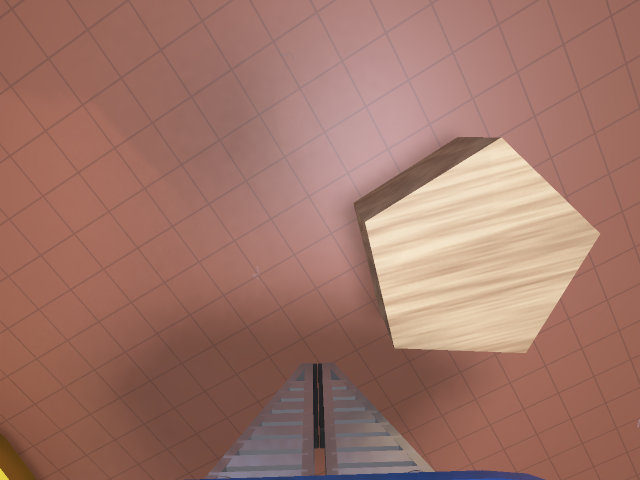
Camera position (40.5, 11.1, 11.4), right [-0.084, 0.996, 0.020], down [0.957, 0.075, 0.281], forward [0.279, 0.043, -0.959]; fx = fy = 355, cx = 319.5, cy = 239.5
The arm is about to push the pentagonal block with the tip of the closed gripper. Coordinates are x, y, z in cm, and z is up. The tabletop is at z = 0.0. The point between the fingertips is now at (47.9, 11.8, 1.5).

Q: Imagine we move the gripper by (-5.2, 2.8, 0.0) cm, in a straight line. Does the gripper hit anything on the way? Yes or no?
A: Yes

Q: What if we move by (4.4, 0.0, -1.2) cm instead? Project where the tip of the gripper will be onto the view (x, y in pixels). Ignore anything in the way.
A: (308, 447)
